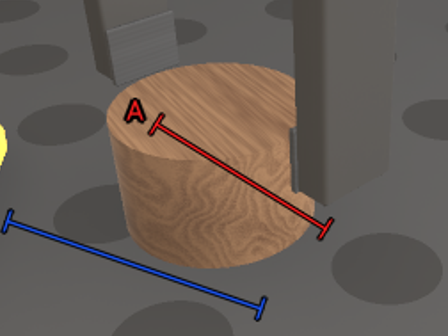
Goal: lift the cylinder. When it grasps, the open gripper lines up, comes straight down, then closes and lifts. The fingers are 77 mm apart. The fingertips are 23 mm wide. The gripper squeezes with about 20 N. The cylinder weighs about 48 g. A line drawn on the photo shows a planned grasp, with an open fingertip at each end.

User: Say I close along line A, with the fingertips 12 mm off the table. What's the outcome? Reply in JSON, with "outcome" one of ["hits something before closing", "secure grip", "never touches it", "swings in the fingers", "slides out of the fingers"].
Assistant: {"outcome": "secure grip"}
